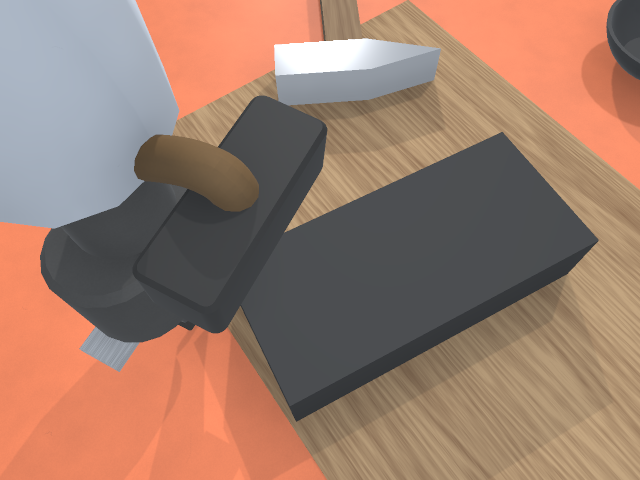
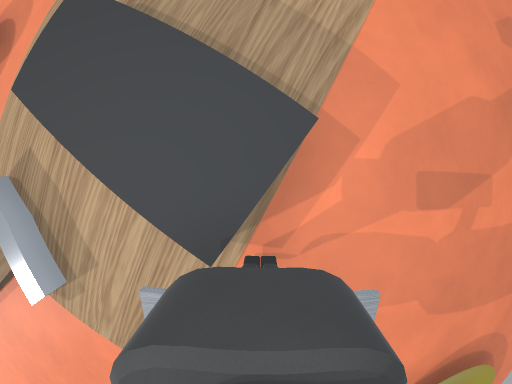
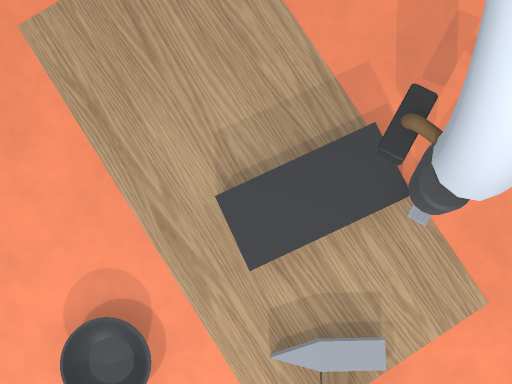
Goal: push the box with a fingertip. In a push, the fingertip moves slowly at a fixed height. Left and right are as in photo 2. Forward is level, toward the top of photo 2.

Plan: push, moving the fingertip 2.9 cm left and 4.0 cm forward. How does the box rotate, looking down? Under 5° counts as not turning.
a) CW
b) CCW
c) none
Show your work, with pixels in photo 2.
The push goes from (260, 263) to (214, 202).
In photo 2, it goes mostly up.
The center of mass is at (133, 98). Projected to the push's height, it's at (144, 103).
The push's line passes through the center of mass.
Pushing up, through the center of mass, slides it with almost no turn.
Answer: c

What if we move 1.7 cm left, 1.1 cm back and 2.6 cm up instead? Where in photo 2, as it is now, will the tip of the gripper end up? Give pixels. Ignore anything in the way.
(230, 297)
